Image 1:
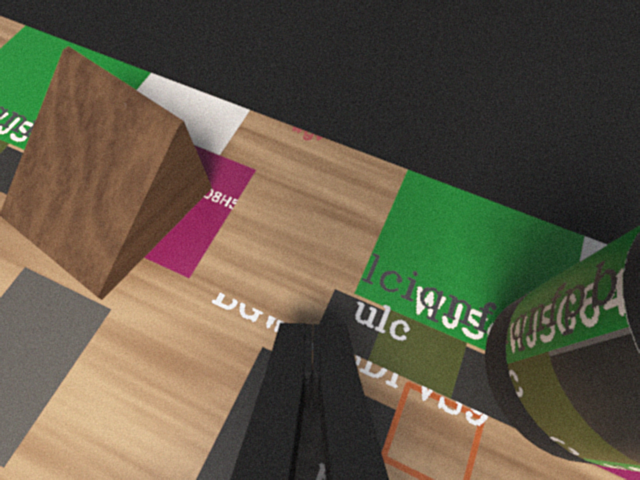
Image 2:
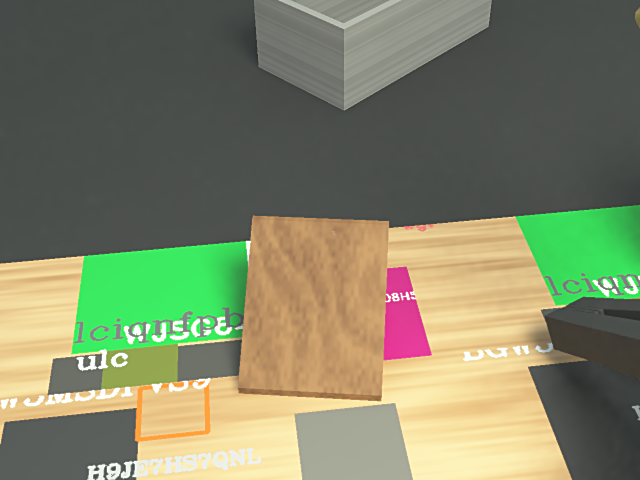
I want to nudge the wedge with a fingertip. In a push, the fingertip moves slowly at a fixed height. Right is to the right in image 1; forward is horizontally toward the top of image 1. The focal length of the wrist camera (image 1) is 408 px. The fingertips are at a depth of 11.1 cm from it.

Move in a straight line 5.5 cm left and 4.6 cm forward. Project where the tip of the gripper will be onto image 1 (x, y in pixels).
(141, 191)

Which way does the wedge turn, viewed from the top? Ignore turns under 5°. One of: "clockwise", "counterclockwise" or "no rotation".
no rotation
